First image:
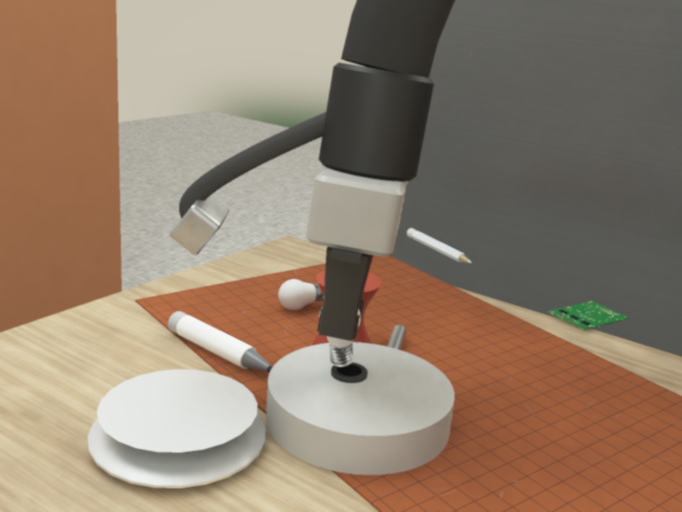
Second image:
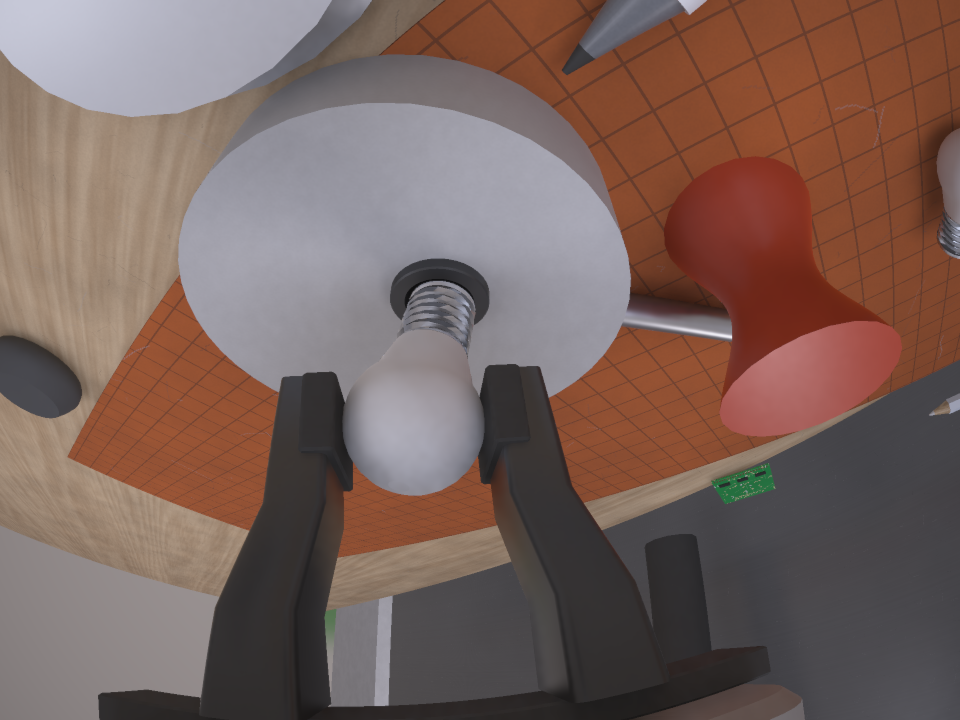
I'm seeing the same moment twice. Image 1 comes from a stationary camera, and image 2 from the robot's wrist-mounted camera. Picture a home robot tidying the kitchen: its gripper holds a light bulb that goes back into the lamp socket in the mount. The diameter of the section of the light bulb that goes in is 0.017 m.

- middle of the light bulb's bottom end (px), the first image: [341, 360]
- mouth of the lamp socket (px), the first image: [349, 370]
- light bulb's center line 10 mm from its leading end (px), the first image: [340, 348]
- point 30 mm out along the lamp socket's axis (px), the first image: [352, 331]
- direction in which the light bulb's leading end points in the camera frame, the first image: [0.03, 0.89, 0.45]
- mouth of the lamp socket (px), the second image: [439, 303]
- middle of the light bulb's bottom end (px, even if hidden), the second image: [442, 305]
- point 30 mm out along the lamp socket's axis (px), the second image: [433, 401]
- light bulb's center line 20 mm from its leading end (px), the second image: [427, 366]
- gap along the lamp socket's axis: 6.3 mm
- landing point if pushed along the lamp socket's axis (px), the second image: [443, 287]
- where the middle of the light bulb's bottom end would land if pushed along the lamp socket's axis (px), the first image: [340, 368]
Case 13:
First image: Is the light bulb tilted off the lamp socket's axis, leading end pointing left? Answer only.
no
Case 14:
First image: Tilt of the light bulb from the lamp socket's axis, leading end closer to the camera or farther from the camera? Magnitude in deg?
7° farther
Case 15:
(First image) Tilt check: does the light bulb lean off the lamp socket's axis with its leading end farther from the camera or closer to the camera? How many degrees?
7° farther
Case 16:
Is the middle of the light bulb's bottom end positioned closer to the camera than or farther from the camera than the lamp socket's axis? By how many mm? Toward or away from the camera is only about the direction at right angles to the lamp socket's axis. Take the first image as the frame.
1.4 mm farther
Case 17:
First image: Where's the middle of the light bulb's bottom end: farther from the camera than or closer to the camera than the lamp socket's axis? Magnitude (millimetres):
1.4 mm farther
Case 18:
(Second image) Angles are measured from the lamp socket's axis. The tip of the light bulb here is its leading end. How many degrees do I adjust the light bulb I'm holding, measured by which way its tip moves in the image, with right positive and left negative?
-8°
